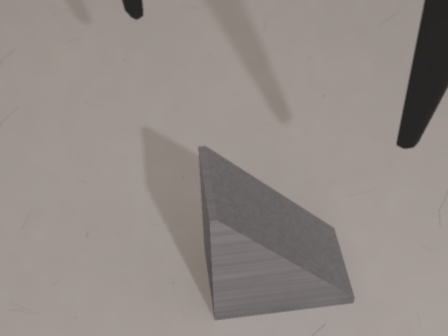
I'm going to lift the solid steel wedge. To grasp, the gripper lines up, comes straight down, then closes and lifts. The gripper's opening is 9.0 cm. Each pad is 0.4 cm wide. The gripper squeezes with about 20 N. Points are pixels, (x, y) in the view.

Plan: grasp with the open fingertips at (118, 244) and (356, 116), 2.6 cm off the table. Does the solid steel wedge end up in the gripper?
No
